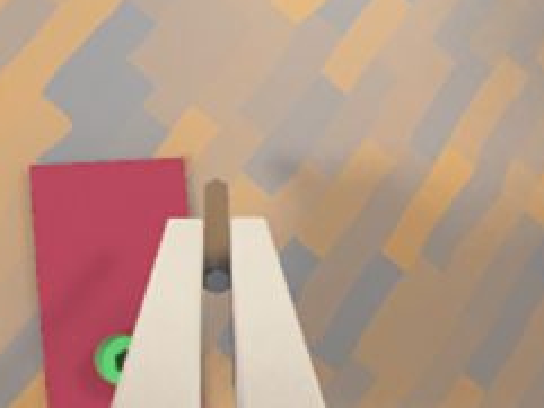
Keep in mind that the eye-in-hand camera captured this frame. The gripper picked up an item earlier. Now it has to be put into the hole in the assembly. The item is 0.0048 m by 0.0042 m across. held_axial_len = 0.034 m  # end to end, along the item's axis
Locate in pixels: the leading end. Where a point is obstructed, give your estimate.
(216, 190)
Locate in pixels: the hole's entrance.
(127, 361)
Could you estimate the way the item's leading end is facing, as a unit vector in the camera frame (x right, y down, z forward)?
[0.03, -0.31, 0.95]
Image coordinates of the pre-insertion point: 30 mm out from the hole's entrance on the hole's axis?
(168, 377)
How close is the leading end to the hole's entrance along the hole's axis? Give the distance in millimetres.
Can't tell exactly when looking along the axis: about 5 to 26 mm. A side view would help.
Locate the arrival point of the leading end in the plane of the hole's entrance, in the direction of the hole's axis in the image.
(186, 197)
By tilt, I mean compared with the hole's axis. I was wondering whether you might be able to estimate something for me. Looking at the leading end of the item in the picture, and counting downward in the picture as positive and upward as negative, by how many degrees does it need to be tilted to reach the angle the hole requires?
+28°
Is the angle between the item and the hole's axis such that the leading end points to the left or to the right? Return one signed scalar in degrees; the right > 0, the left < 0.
15
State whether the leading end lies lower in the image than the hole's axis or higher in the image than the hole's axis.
Higher
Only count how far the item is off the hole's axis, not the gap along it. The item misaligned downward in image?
No
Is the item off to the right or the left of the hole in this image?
The right
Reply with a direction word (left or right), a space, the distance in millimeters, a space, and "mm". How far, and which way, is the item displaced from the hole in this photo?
right 11.6 mm
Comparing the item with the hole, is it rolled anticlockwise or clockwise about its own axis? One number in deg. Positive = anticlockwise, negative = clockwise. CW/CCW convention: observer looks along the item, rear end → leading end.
0
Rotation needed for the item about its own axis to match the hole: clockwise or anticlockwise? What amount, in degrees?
0 degrees
